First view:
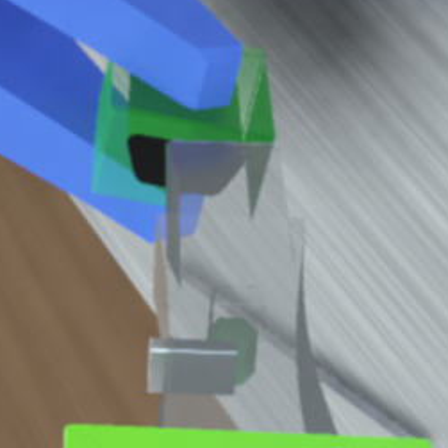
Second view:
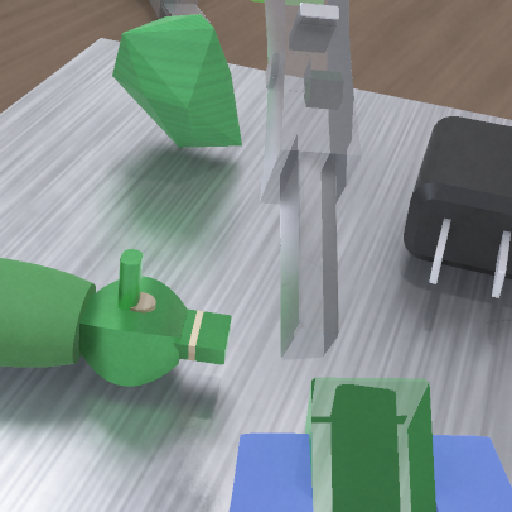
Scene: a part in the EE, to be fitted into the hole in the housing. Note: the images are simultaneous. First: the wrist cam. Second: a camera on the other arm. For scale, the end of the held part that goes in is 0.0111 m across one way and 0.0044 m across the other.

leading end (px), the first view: (221, 160)
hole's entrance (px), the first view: (182, 166)
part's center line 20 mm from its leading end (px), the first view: (228, 264)
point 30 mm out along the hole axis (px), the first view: (185, 325)
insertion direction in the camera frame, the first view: [0.05, -0.50, 0.87]
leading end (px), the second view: (310, 345)
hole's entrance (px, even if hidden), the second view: (362, 402)
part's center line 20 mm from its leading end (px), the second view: (308, 169)
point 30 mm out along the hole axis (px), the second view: (354, 129)
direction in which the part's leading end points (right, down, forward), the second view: [-0.02, 0.92, -0.39]
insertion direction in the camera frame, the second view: [-0.02, 0.92, -0.39]
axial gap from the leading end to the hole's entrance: 0.7 cm
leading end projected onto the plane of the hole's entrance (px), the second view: (311, 409)
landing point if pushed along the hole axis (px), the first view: (219, 130)

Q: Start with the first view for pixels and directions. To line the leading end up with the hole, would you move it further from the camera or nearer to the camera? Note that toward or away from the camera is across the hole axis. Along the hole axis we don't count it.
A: further

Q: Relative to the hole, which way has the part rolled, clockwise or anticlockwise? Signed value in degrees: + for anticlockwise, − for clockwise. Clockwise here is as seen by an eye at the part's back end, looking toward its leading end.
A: 10

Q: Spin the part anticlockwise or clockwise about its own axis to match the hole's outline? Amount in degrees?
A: 10° clockwise

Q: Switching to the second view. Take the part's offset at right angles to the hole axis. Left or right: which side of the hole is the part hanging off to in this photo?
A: left
